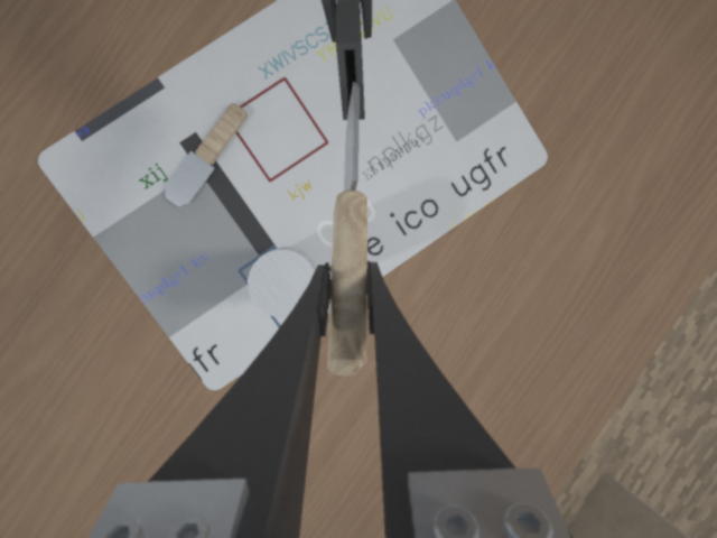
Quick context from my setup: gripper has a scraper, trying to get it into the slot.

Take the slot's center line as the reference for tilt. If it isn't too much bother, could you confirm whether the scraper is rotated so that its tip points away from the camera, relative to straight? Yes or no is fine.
No

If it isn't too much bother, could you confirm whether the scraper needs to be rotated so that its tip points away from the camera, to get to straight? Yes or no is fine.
Yes

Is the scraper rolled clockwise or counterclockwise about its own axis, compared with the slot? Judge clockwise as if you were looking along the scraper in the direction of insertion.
Clockwise

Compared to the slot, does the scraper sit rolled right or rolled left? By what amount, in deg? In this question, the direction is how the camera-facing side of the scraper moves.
Right, 12 deg

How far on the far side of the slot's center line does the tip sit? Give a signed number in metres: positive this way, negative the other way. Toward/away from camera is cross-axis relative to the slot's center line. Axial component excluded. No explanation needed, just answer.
0.0039

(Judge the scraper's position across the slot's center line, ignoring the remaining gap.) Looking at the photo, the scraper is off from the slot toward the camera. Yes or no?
No

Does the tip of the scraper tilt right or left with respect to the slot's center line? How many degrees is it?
Right, 2 deg

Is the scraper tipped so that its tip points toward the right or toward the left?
Its tip points toward the right.

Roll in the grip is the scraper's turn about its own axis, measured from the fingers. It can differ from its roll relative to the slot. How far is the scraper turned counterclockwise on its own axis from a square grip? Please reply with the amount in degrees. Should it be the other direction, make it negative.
-11

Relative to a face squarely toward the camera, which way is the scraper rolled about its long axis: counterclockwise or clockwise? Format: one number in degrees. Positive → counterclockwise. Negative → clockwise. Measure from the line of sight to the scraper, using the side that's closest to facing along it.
-7

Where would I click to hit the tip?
(352, 96)

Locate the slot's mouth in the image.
(351, 84)

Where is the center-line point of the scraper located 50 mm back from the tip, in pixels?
(349, 209)

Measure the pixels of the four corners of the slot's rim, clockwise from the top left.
(344, 50), (354, 50), (358, 114), (349, 114)

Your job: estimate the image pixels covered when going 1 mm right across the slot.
2.6

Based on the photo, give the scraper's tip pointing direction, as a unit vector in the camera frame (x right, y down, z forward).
[0.01, -0.92, 0.39]

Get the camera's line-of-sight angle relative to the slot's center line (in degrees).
34 deg

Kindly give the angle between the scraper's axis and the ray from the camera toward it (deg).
45 deg

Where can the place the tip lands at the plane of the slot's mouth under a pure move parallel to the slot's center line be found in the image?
(352, 93)

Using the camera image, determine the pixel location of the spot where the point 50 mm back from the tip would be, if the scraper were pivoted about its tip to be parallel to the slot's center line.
(354, 192)
